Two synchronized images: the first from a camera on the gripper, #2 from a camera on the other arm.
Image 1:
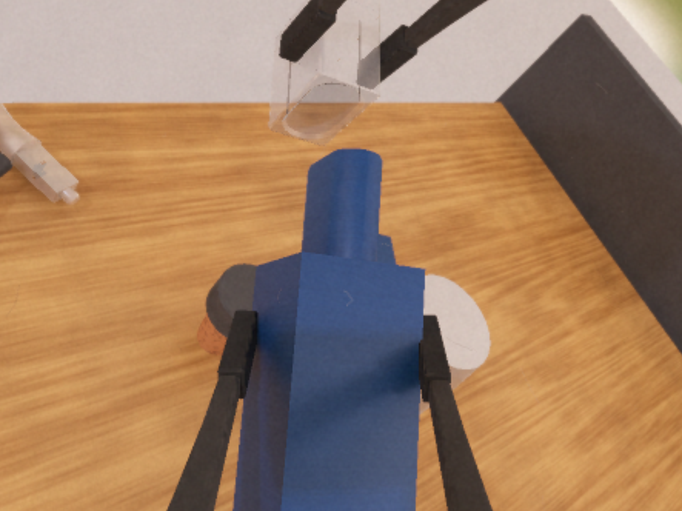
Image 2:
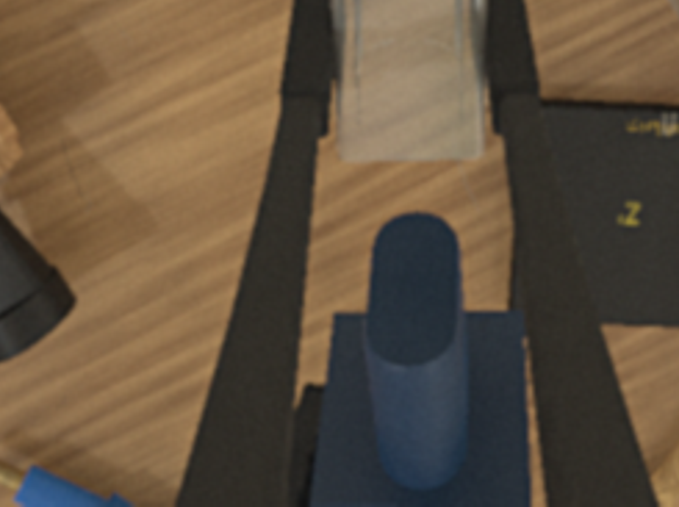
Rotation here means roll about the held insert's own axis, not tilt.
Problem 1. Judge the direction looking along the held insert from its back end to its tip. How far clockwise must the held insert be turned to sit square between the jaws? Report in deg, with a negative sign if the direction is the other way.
-25
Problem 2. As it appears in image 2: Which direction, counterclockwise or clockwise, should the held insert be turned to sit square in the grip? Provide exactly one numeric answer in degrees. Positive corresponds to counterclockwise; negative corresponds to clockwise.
-25
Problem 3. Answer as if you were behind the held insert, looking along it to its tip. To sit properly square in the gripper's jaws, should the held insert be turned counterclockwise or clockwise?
counterclockwise
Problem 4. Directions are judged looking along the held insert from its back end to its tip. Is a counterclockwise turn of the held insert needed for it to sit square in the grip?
yes
